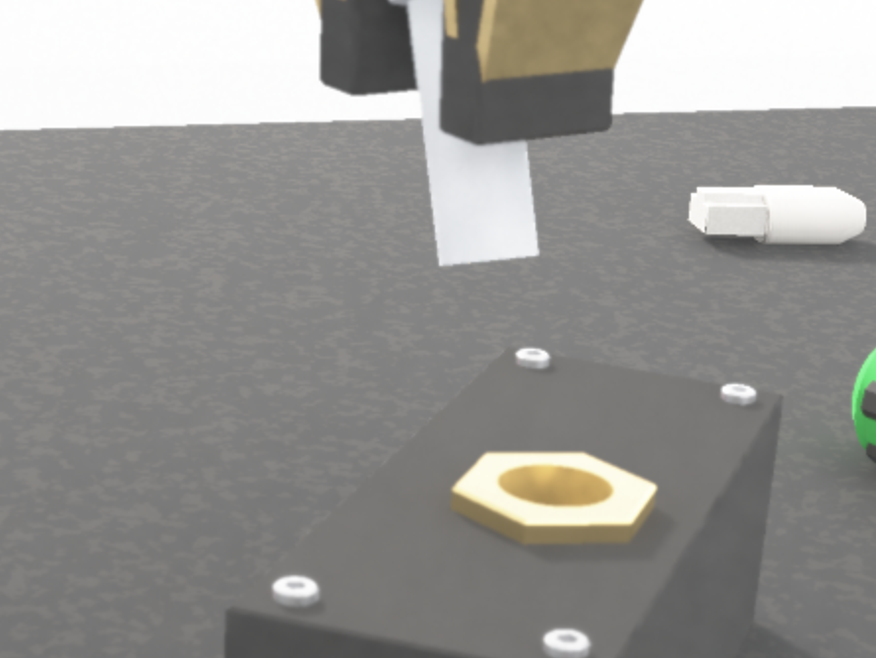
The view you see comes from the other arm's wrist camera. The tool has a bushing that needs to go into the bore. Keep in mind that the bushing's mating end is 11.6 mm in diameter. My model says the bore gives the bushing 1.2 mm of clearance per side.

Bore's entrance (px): [555, 485]
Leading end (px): [489, 260]
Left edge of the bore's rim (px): [496, 480]
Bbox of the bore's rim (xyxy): [497, 464, 613, 507]
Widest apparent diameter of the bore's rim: 117 px
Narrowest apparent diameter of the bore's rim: 42 px
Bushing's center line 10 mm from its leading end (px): [478, 172]
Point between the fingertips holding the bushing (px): [462, 106]
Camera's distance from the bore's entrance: 26.2 cm
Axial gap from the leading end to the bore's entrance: 23.6 mm
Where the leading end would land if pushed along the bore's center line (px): [475, 451]
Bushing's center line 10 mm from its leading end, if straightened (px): [495, 174]
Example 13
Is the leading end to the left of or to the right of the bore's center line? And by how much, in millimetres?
9.8 mm left
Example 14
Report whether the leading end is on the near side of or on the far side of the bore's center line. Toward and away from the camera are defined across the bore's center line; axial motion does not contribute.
Far side
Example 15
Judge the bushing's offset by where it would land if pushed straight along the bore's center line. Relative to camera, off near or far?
Far
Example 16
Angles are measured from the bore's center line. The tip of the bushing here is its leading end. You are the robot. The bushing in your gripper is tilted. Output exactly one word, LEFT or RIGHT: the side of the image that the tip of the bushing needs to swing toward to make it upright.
LEFT
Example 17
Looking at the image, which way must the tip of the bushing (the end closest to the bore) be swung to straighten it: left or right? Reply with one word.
left
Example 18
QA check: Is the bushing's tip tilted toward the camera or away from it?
The tip is tilted 15.4° toward the camera.
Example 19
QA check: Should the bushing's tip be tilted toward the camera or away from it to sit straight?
The tip should be tilted 15.4° away from the camera.
